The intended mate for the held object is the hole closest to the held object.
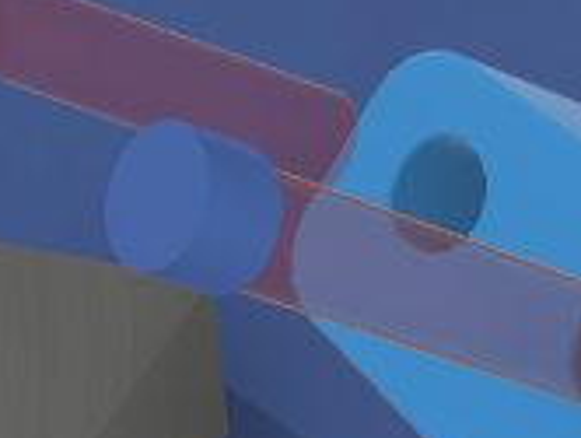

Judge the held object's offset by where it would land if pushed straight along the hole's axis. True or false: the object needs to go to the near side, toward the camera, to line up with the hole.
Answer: False
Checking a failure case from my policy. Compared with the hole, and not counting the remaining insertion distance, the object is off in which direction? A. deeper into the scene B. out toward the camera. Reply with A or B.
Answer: B
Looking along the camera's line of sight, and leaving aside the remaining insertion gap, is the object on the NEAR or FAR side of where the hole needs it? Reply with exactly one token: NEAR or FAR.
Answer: NEAR
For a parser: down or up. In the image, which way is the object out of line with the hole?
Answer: up
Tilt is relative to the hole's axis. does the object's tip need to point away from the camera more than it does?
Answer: yes
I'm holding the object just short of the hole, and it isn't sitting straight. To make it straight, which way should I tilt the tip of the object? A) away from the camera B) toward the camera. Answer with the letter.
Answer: A
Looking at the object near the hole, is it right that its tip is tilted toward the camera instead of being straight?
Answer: Yes
